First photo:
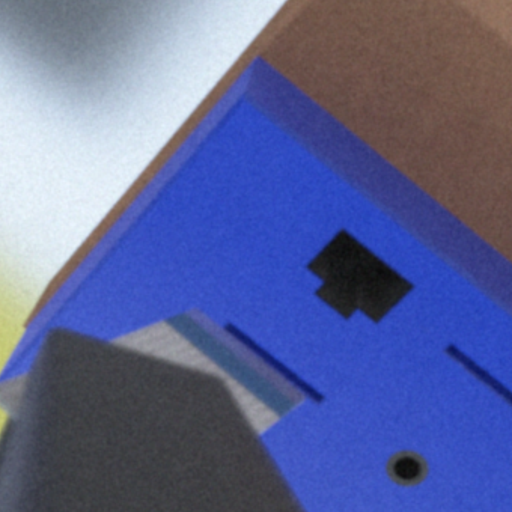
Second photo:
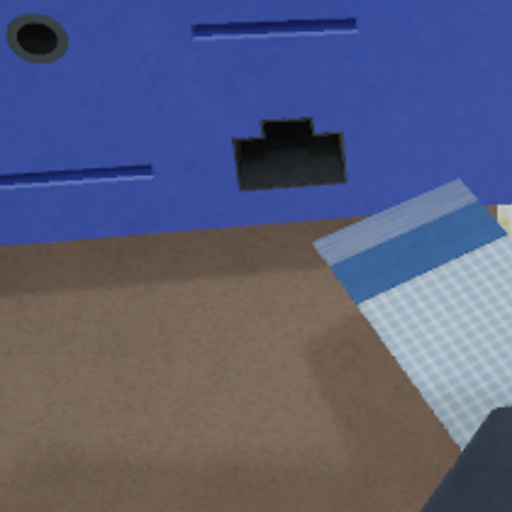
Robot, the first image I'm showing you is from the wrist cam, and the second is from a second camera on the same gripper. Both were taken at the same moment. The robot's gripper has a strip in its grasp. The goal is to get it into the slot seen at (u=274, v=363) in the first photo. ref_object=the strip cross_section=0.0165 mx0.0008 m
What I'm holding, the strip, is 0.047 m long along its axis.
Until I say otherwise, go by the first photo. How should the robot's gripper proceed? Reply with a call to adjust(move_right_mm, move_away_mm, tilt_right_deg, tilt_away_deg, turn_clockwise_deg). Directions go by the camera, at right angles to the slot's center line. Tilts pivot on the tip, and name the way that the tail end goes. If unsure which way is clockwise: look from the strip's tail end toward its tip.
adjust(3.4, 12.9, 16, 14, 7)
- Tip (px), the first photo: [248, 354]
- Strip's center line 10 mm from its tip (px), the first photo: [219, 369]
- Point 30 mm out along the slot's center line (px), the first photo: [255, 487]
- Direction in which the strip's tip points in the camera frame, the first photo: [0.38, -0.05, 0.92]
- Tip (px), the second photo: [388, 212]
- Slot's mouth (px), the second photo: [276, 28]
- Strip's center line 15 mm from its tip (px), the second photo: [460, 301]
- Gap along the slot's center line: 23 mm
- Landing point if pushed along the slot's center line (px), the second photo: [369, 96]
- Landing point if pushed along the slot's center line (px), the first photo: [264, 275]

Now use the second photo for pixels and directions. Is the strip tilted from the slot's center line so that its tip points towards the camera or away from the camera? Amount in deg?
5 degrees towards

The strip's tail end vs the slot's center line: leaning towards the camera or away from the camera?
Away
